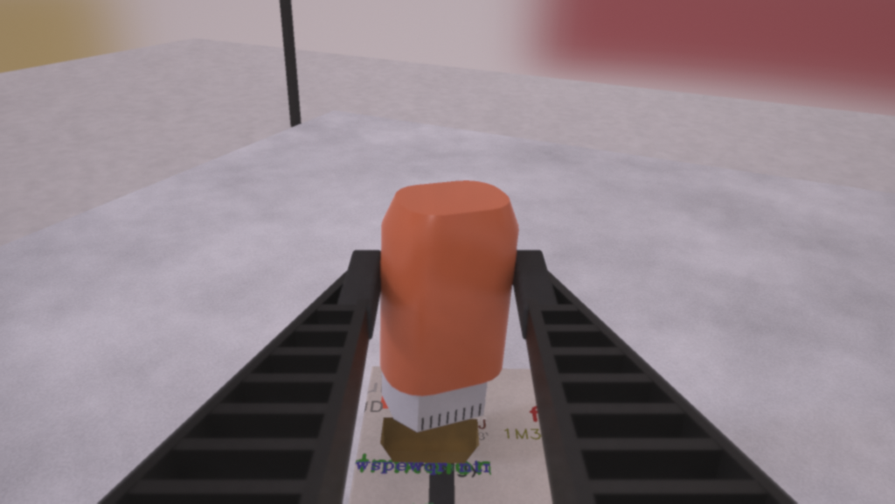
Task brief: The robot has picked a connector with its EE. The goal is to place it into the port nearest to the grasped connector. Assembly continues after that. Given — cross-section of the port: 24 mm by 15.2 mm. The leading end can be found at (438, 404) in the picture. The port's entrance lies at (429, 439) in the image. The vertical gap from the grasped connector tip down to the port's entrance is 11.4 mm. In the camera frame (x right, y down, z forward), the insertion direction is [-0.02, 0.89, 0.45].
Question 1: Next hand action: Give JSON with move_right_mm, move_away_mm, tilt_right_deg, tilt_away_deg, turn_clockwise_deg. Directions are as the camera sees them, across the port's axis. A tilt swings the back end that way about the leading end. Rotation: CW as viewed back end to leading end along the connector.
{"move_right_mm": -2.0, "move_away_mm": 0.4, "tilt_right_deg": -2, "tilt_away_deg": 0, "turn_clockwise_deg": 23}
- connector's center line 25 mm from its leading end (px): (444, 314)
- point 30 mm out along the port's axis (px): (431, 337)
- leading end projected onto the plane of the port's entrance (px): (437, 440)
